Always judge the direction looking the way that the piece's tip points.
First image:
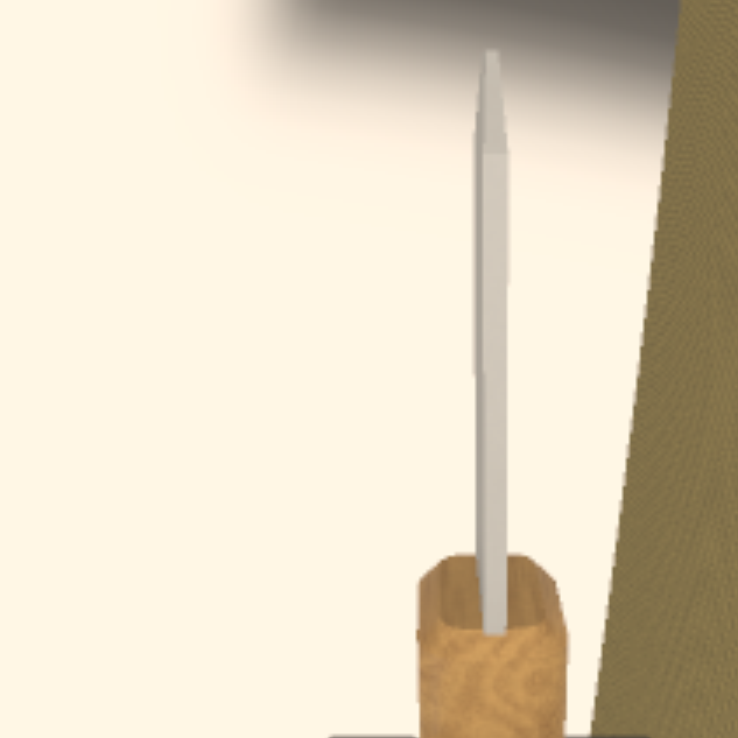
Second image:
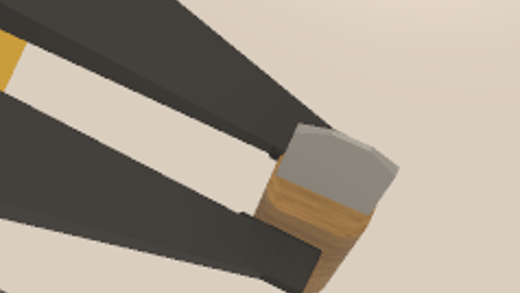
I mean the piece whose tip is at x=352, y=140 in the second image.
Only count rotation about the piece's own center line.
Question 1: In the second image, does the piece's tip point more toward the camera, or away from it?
toward
